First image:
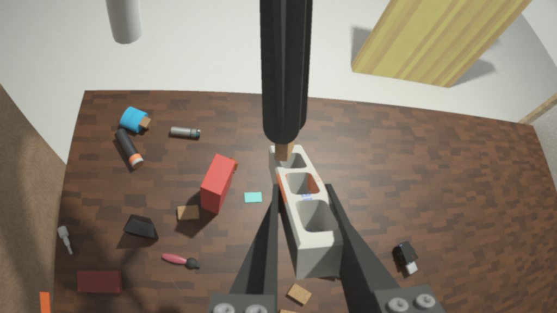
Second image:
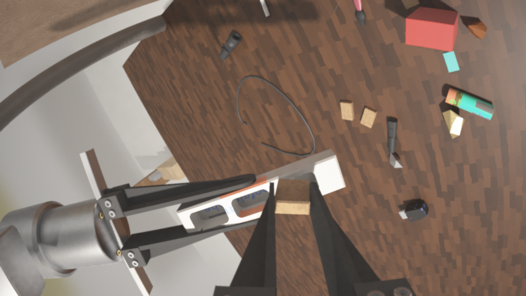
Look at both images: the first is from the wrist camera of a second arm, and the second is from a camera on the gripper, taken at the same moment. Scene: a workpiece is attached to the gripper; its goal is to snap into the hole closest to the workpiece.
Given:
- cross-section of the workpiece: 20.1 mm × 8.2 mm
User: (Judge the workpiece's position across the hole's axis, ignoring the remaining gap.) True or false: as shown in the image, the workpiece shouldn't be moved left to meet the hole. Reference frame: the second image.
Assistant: True
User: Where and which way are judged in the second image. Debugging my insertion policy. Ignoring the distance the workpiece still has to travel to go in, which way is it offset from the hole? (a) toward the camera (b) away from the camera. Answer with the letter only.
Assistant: a
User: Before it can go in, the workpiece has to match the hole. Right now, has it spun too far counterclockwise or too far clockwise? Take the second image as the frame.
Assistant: clockwise
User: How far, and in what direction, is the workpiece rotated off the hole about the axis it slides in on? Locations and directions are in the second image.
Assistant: 21 degrees clockwise
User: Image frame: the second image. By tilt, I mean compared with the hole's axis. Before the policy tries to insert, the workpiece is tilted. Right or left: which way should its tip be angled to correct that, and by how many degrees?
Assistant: Left, 7 degrees
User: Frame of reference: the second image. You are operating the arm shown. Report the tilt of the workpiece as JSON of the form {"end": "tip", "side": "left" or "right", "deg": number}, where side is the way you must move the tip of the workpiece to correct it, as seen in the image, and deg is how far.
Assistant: {"end": "tip", "side": "left", "deg": 7}
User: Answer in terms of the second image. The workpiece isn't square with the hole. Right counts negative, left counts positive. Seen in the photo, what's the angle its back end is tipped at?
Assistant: 7°
